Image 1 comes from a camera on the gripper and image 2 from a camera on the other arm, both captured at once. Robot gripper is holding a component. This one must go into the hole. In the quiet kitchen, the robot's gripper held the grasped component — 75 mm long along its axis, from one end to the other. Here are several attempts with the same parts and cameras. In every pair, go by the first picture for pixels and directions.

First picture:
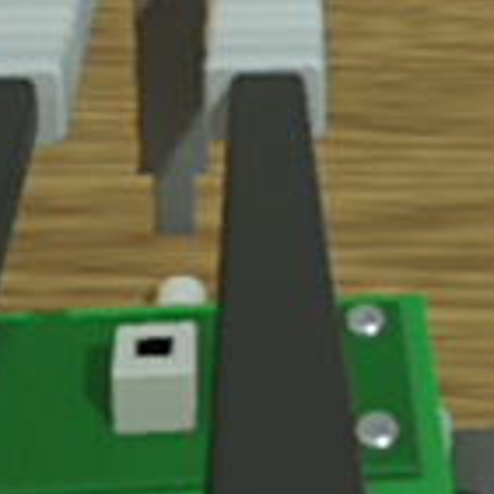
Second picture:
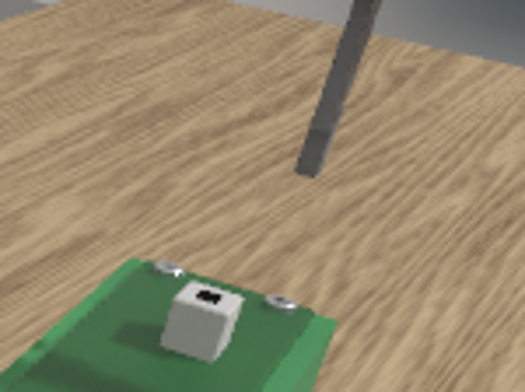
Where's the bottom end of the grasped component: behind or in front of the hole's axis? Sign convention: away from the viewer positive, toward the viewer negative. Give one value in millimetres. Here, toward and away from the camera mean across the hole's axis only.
-8
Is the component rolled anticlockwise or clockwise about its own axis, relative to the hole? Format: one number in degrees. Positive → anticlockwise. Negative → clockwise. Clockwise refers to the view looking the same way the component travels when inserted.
-1.3
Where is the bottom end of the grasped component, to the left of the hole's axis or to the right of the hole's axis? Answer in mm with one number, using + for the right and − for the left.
3
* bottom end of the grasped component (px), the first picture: [174, 226]

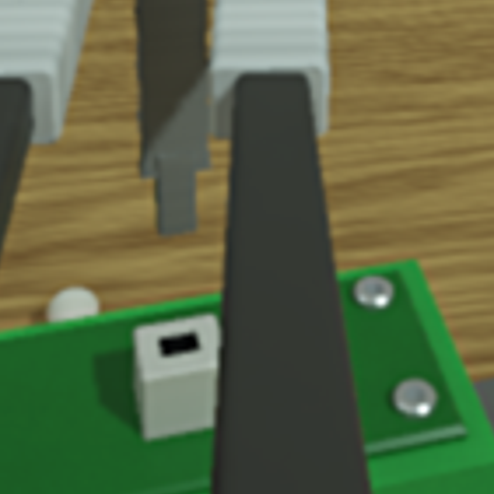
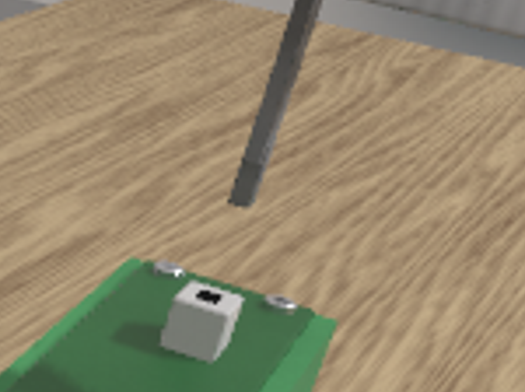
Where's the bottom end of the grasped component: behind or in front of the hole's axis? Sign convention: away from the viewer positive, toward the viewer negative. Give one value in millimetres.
0
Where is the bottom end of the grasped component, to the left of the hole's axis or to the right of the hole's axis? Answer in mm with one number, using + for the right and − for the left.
0
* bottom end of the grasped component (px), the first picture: [176, 226]

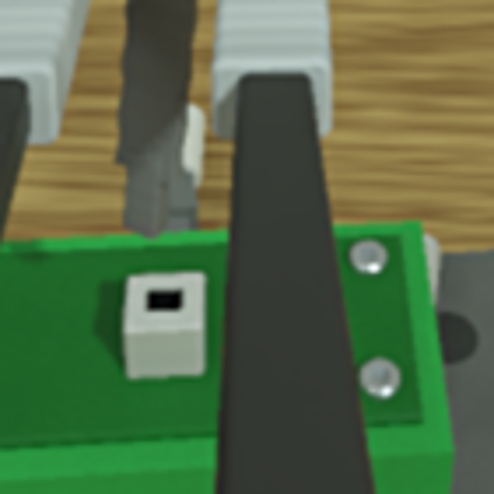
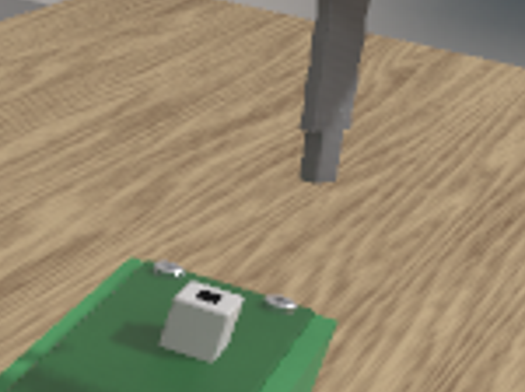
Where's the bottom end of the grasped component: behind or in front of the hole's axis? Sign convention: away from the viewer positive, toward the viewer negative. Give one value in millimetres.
-10
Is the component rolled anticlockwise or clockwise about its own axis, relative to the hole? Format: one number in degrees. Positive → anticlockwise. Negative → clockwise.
-30.2
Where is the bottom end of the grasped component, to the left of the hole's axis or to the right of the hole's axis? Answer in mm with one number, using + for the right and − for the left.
-2
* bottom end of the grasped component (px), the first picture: [144, 227]
